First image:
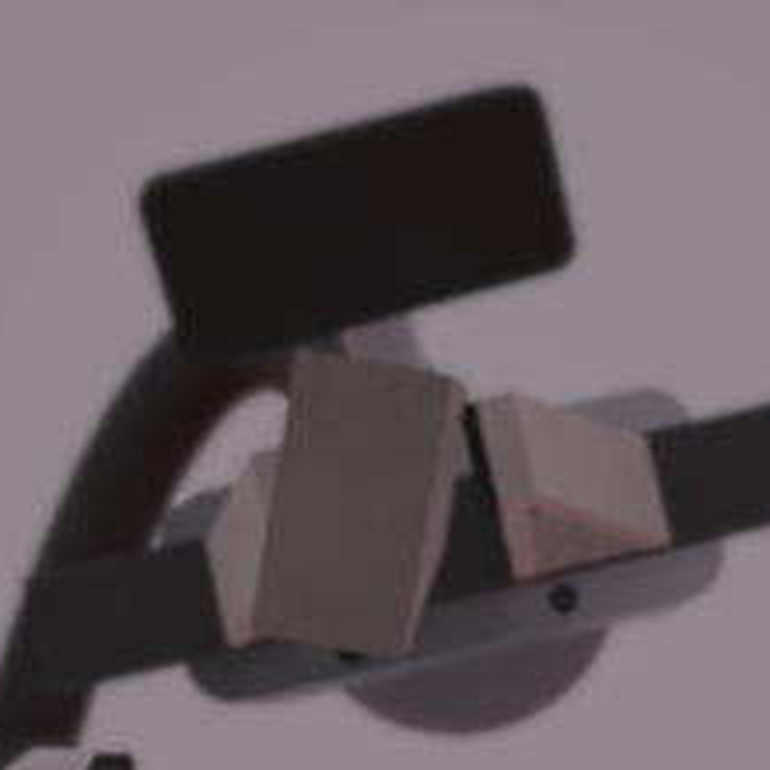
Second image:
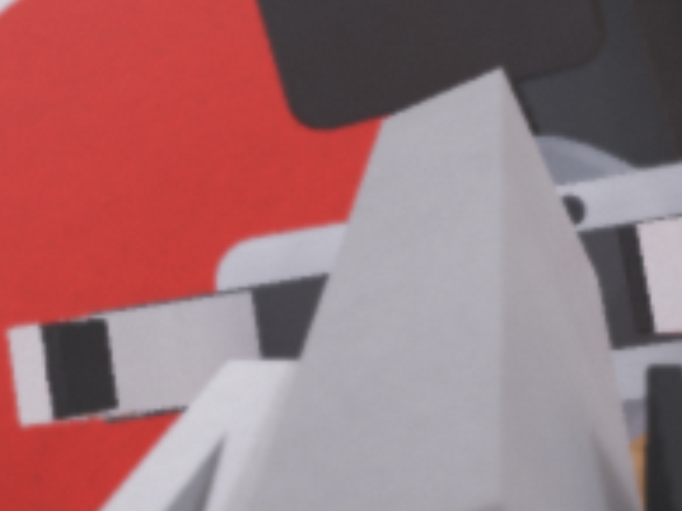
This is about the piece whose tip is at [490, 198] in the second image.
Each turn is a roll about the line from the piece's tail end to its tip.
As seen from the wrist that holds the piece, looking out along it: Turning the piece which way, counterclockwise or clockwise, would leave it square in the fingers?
Clockwise
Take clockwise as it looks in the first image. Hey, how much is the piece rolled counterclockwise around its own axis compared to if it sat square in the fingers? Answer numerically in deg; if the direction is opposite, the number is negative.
-23.1
